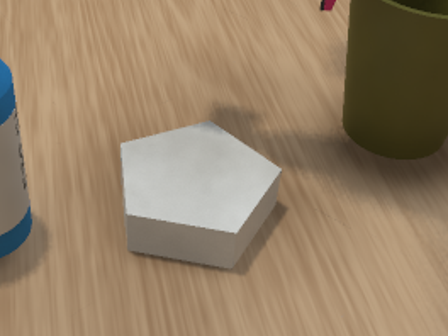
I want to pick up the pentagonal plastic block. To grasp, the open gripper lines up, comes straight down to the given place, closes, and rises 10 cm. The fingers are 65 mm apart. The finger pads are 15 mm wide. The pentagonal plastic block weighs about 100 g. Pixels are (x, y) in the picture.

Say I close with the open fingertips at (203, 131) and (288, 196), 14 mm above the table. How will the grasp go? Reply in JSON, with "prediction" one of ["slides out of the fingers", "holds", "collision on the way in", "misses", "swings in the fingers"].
{"prediction": "holds"}
